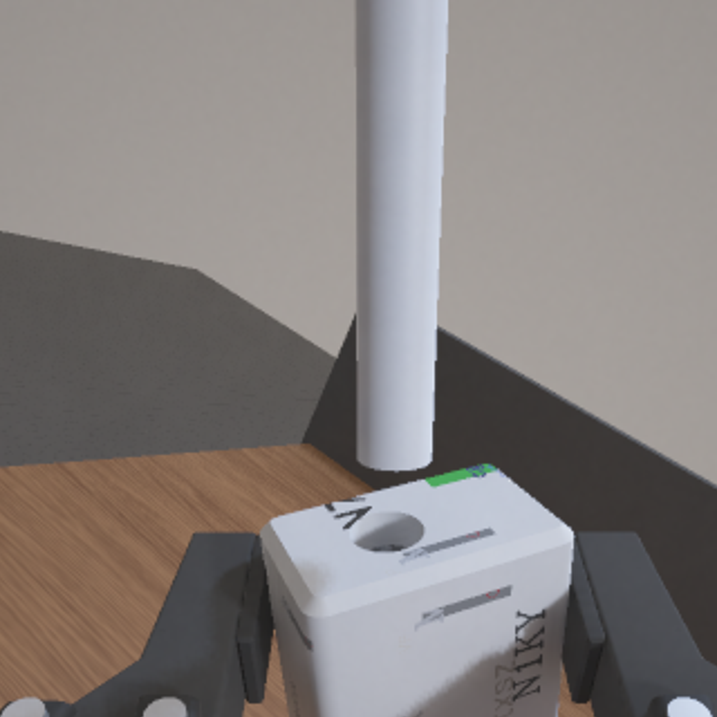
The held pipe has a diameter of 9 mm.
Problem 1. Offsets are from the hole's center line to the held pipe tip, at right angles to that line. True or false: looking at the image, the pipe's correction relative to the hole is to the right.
False
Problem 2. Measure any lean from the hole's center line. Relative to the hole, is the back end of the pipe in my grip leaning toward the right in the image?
Yes
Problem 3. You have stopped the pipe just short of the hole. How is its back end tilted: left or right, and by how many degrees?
Right, 3.6°
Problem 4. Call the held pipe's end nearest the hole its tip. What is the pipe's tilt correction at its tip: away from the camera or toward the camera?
The tip needs 8.0° away from the camera.
